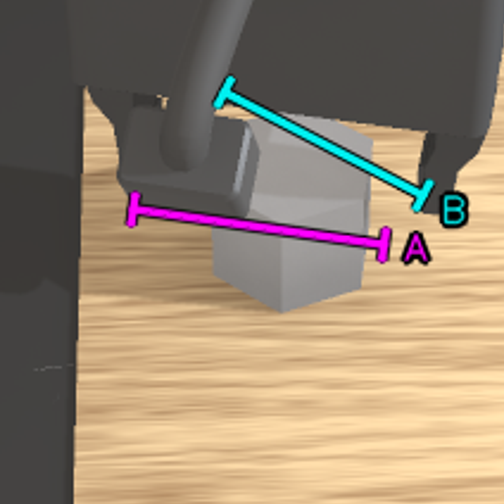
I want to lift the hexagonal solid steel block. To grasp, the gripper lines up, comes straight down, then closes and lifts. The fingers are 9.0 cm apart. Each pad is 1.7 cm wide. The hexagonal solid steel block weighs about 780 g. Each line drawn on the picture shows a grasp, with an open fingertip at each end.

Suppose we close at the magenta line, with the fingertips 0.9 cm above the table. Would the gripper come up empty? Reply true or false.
false
